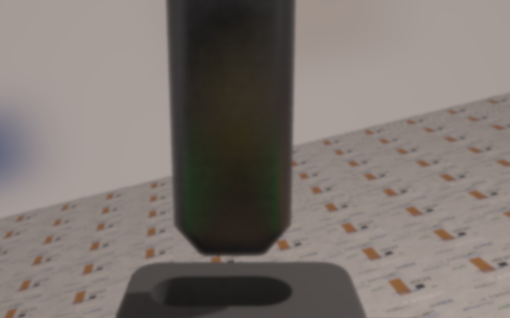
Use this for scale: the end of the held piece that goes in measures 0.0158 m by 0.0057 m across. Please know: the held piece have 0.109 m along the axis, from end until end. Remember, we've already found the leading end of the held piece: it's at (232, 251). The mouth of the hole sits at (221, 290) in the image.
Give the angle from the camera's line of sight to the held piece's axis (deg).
68
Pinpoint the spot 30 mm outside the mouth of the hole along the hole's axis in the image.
(219, 69)
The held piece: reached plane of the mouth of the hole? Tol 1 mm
No
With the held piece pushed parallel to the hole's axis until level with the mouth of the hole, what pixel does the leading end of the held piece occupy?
(233, 287)
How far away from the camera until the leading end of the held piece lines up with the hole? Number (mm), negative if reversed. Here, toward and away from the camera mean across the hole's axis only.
-0.8
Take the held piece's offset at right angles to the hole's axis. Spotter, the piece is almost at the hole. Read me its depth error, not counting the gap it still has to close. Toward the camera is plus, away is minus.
-0.8 mm
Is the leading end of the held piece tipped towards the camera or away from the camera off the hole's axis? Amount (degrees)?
0°
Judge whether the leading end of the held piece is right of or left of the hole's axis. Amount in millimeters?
1.5 mm right
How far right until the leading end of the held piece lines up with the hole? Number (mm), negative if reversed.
-1.5
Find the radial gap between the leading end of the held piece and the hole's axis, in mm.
1.7
